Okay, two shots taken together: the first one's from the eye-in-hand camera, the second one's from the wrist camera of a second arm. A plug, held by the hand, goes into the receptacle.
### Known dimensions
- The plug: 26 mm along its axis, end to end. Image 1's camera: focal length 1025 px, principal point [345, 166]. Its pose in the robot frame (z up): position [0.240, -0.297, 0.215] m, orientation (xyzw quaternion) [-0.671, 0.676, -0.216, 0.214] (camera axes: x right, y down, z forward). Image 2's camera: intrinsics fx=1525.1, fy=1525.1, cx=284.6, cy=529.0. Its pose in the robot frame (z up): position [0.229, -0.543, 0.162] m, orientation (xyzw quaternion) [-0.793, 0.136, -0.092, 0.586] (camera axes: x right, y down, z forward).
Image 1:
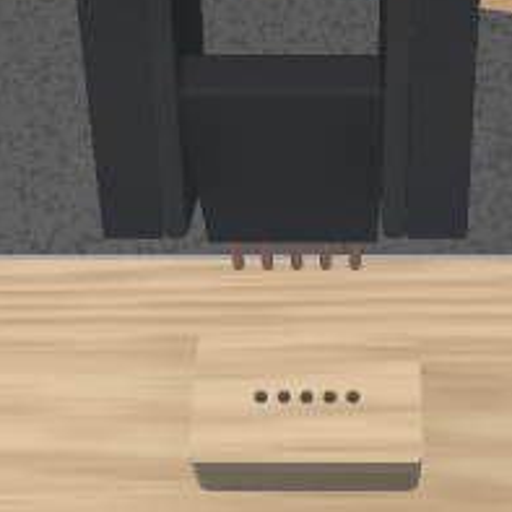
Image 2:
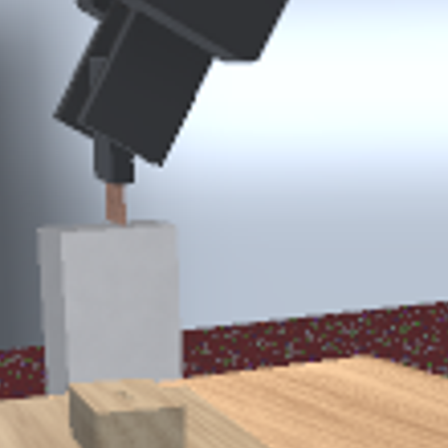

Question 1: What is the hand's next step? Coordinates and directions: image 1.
It's lined up and straight, so slide it straight in.

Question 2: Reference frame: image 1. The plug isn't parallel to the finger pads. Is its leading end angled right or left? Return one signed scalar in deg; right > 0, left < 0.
0
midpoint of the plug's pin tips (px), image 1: [296, 265]
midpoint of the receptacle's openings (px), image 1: [307, 396]
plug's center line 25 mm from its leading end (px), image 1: [282, 82]
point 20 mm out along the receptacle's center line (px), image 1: [300, 312]
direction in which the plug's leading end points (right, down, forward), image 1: [0.00, 0.57, 0.82]
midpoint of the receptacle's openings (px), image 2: [124, 394]
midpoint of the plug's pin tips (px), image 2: [116, 222]
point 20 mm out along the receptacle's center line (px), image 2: [118, 276]
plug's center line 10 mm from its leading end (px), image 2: [113, 159]
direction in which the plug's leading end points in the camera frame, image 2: [0.02, 0.95, 0.30]
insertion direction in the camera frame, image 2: [0.01, 0.96, 0.30]
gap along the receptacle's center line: 2.9 cm
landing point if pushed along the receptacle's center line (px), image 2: [124, 394]
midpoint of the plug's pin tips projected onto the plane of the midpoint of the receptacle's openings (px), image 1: [307, 396]
